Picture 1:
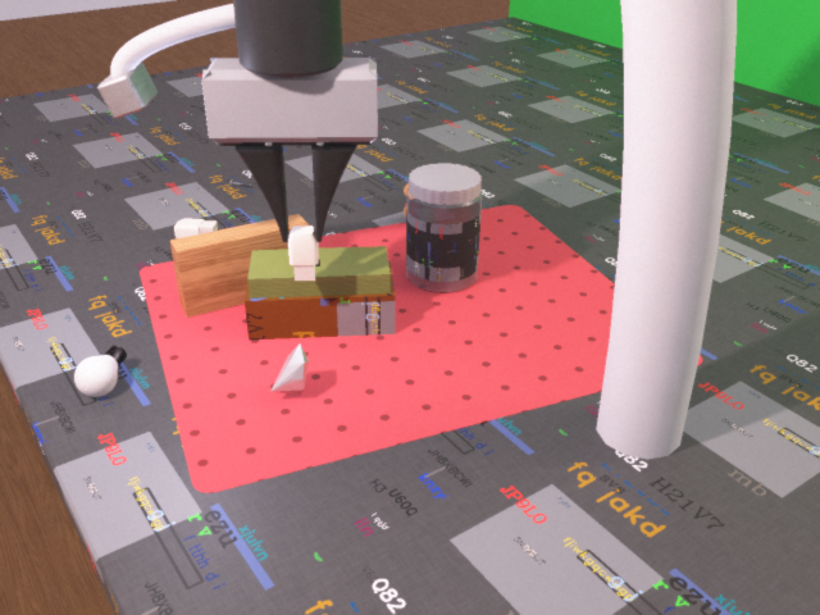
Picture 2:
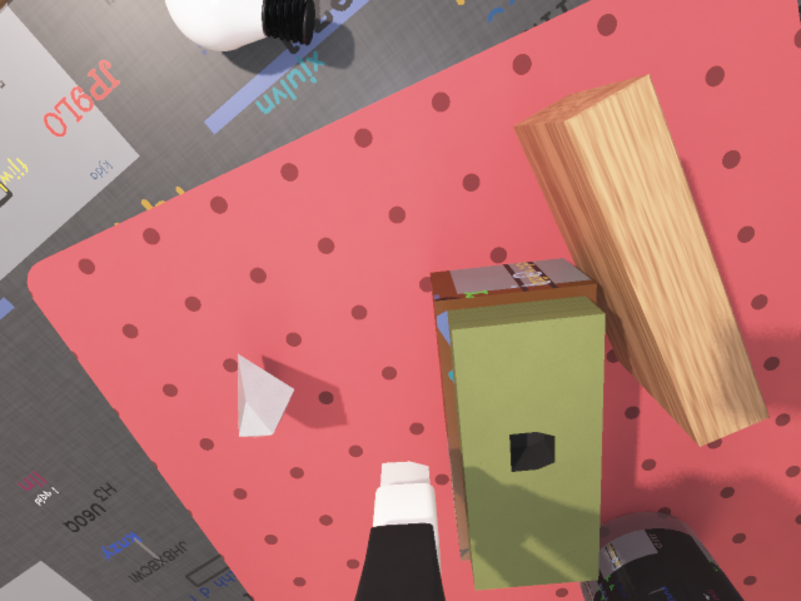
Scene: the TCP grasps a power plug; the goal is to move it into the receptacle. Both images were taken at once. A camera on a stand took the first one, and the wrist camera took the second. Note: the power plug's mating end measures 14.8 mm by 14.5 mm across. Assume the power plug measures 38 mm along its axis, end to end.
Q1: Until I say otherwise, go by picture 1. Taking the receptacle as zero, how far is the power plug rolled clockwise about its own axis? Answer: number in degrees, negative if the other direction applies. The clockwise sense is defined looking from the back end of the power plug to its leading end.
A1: +2
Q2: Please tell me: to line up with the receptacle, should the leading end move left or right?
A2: Right
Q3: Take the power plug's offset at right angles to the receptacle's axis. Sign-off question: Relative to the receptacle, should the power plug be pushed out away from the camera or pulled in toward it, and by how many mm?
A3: Out away from the camera, 43 mm
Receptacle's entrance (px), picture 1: (310, 262)
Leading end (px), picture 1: (305, 276)
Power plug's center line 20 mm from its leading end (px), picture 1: (303, 252)
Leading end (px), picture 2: (406, 480)
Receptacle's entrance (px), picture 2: (532, 451)
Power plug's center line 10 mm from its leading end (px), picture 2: (406, 503)
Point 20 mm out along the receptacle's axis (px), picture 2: (549, 492)
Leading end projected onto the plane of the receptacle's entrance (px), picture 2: (406, 456)
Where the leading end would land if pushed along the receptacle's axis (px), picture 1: (306, 289)
